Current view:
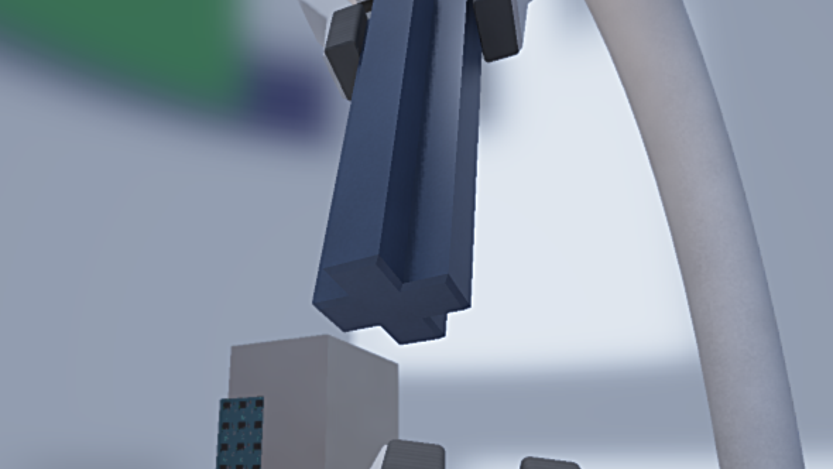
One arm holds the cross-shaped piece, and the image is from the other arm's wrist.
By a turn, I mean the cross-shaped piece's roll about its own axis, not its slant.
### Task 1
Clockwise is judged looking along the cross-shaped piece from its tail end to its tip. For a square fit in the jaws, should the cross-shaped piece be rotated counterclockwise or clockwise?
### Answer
counterclockwise

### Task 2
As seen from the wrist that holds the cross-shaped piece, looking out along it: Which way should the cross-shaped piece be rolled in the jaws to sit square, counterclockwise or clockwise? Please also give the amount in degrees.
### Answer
7.7 degrees counterclockwise
